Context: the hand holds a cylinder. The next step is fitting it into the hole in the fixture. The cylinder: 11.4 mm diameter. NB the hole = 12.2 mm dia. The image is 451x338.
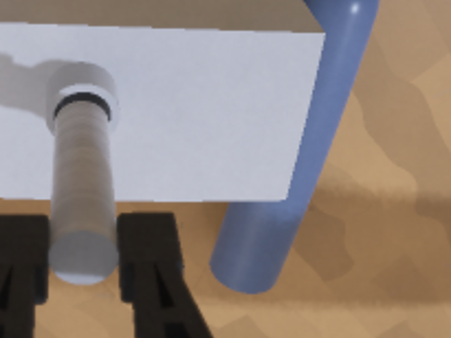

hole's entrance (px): (82, 116)
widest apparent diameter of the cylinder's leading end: 54 px
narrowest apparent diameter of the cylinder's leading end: 47 px
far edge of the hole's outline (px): (84, 139)
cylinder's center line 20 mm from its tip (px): (82, 175)
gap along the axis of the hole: 0.17 cm
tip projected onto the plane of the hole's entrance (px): (81, 120)

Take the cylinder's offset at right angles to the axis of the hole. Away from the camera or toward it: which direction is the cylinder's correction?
Toward the camera.

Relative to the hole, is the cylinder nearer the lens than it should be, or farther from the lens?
Farther

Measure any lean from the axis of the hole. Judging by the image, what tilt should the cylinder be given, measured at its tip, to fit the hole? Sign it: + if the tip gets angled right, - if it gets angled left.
-2°

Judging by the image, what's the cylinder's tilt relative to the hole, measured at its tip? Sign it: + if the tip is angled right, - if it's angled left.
2°

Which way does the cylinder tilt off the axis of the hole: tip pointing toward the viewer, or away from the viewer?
away

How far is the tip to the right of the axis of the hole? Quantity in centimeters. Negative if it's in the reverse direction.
-0.03
